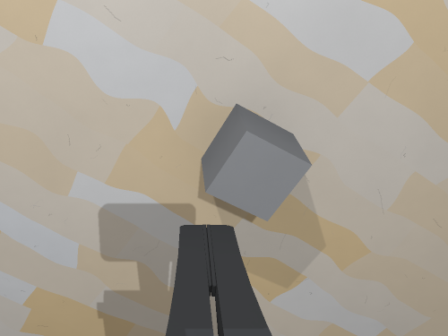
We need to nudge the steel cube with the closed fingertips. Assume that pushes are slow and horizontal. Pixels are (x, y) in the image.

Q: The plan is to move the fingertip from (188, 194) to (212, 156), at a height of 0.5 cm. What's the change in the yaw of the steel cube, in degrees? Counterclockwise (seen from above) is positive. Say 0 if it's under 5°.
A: -12
